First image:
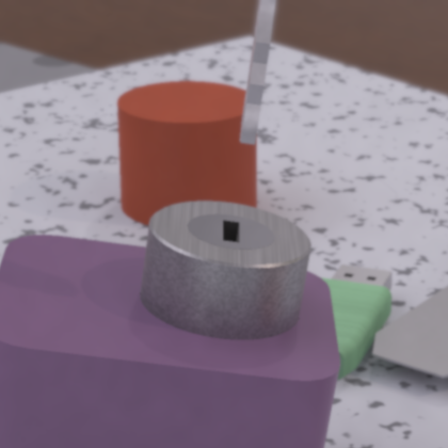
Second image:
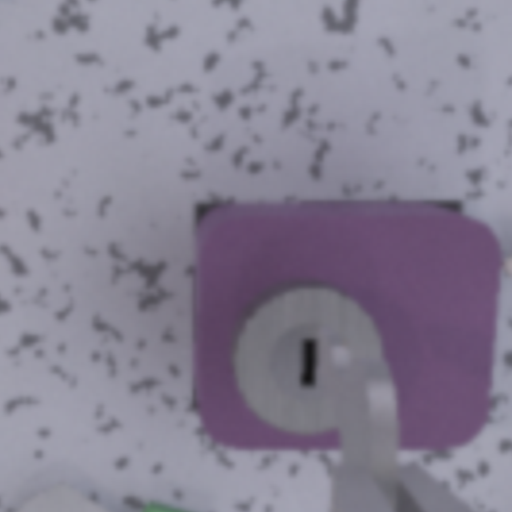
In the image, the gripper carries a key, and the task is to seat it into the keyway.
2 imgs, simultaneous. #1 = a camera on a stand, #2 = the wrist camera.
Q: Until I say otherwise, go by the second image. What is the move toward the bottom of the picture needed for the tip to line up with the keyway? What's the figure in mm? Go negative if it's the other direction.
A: +8.2
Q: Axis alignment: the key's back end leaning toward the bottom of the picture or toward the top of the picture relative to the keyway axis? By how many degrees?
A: down, 10.6°
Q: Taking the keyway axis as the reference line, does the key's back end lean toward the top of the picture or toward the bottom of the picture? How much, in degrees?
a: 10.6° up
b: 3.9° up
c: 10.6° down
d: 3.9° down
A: c
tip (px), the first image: [247, 142]
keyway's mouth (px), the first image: [231, 231]
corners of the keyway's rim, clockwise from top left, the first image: [223, 220], [239, 222], [239, 243], [222, 240]
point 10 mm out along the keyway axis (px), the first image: [239, 174]
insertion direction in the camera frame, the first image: [-0.17, 0.90, 0.40]
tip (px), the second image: [325, 335]
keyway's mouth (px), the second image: [309, 362]
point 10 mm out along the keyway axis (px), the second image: [316, 374]
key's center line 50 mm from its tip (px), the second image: [374, 477]
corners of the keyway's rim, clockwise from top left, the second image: [302, 338], [317, 338], [315, 387], [300, 387]
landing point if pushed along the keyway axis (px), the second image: [311, 317]
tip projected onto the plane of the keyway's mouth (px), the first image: [230, 251]
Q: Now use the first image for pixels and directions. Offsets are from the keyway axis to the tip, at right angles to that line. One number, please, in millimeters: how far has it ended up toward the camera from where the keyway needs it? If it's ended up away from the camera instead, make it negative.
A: +8.2 mm
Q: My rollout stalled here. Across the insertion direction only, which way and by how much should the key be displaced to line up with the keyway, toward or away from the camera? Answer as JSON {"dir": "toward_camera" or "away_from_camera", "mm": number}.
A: {"dir": "away_from_camera", "mm": 8.2}
